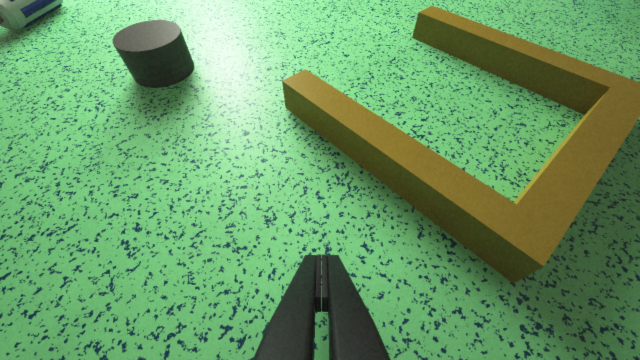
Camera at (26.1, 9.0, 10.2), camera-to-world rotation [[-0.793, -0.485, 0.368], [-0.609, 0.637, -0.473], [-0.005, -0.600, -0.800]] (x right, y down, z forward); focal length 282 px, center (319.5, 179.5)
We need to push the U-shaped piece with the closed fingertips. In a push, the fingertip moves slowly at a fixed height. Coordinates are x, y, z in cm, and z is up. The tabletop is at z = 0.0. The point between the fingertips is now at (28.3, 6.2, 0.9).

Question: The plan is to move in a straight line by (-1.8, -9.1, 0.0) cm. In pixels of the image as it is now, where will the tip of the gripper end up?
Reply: (469, 132)

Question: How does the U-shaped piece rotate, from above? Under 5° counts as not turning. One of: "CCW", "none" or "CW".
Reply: none
